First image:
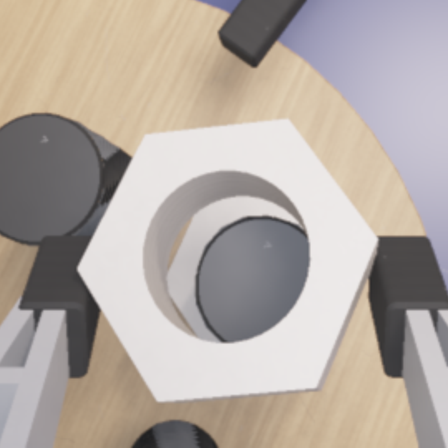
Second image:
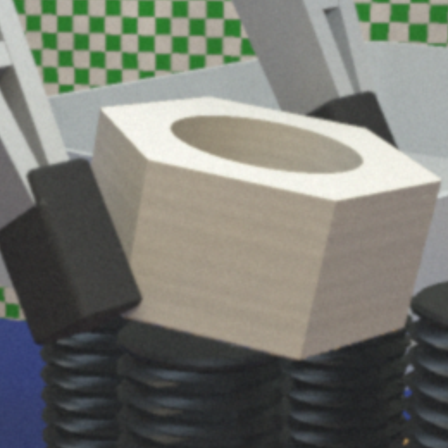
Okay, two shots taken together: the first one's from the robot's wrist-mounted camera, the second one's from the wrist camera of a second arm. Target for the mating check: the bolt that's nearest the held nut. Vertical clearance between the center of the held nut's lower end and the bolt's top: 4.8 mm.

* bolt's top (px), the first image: (262,285)
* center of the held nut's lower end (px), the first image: (241,272)
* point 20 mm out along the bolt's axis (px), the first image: (261,292)
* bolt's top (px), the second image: (204,331)
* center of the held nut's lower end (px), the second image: (235,289)
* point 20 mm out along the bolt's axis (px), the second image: (206,156)
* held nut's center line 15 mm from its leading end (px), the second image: (262,160)
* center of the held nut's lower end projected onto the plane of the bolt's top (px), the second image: (234,329)
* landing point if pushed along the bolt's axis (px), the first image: (242,271)
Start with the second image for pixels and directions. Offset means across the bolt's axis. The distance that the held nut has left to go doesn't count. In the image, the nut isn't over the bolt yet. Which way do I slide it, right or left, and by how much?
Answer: Left, 3 mm
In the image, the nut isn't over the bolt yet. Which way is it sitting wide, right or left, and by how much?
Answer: Right, 3 mm
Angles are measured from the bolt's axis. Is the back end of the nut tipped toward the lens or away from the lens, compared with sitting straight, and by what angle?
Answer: Toward the lens, 3°
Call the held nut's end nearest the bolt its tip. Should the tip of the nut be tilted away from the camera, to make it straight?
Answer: No
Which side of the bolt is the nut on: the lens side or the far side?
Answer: the far side
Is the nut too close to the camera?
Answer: No.
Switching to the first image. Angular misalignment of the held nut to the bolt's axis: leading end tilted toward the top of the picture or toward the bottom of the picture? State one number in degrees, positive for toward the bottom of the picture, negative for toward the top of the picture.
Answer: 9
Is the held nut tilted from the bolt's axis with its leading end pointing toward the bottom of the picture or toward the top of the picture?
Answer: down
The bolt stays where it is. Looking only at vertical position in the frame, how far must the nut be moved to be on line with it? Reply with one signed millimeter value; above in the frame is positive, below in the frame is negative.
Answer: -2 mm
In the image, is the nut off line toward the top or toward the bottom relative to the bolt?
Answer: Toward the top
